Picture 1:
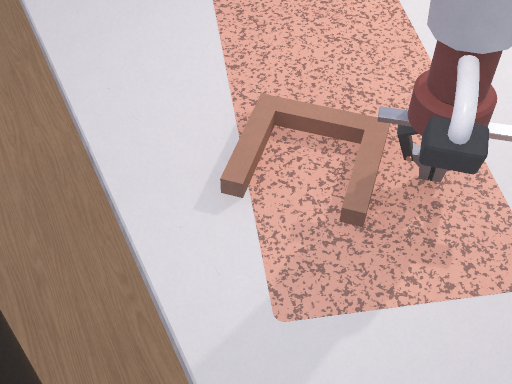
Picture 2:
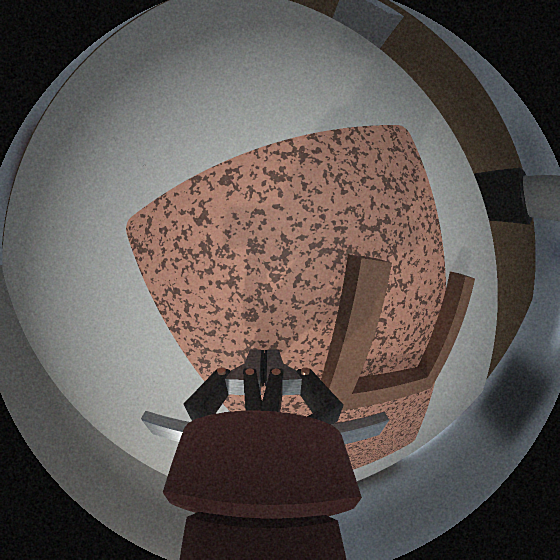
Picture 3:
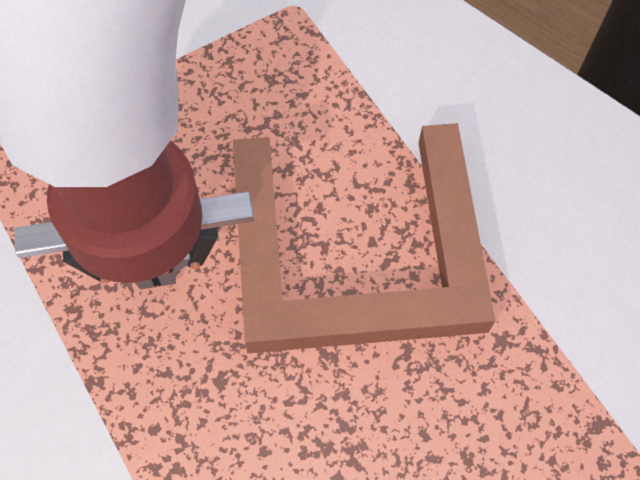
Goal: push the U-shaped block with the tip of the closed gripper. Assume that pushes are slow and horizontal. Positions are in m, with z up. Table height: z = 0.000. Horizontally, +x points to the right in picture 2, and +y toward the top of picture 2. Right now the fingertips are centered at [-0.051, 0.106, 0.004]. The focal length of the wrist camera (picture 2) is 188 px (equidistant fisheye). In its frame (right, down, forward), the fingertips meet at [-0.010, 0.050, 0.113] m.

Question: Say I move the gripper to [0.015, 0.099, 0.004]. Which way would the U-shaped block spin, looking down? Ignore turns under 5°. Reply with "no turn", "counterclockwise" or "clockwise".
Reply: no turn

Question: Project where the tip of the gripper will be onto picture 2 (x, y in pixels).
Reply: [359, 357]

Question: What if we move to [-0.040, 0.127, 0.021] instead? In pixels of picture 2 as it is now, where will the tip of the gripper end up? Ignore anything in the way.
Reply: [283, 343]

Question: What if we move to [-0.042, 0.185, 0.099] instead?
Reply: [422, 136]

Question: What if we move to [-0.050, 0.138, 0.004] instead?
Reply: [265, 311]

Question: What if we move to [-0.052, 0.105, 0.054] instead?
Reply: [261, 423]

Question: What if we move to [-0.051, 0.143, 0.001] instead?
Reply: [262, 301]
